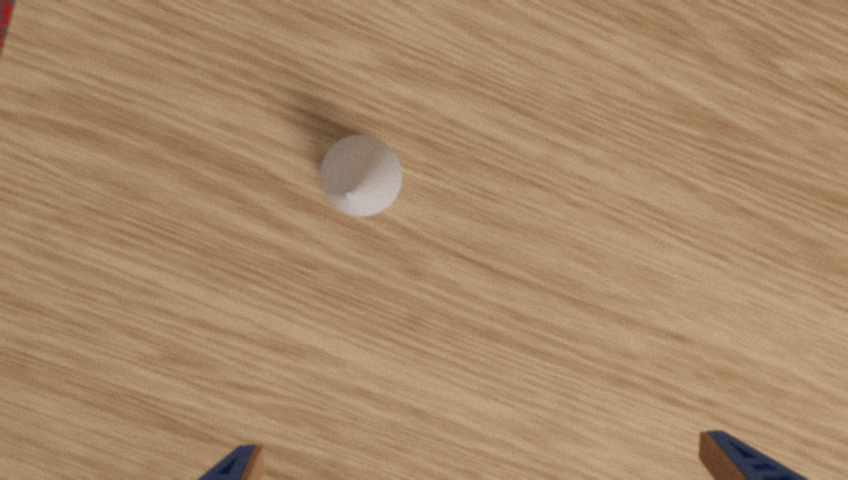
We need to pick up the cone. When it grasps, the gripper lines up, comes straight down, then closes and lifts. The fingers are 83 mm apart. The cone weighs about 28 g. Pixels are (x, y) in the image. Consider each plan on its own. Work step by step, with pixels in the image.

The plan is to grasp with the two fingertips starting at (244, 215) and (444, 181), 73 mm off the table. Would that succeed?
Way in: clear.
Between the pads: nothing. They close 7 mm short of it.
Answer: No.

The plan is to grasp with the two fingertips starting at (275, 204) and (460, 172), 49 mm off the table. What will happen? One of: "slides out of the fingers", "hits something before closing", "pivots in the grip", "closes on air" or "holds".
Way in: clear.
The fingers overlap it by 17 mm from their tips.
Width at the pads: 11 mm
Once gripped, the pads press on it about 15° from head-on.
Weight: about 28 g
Center of mass: (358, 180), 1 mm horizontally from the middle of where it's gripped
The pads can hold that.
Answer: holds

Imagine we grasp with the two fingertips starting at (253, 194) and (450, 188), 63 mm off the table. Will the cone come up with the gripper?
Way in: clear.
The fingers overlap it by 3 mm from their tips.
Width at the pads: 3 mm
Once gripped, the pads press on it about 15° from head-on.
Weight: about 28 g
Center of mass: (358, 180), 0 mm horizontally from the middle of where it's gripped
The pads can hold that.
Answer: Yes.

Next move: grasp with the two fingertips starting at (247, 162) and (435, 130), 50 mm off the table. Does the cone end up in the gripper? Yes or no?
Way in: clear.
Between the pads: nothing. They close 11 mm to the side of it.
Answer: No

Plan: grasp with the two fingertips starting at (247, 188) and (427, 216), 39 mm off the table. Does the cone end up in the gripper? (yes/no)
Way in: clear.
The fingers overlap it by 11 mm from their tips.
They only catch its edge, so the first finger pushes it aside.
Answer: no
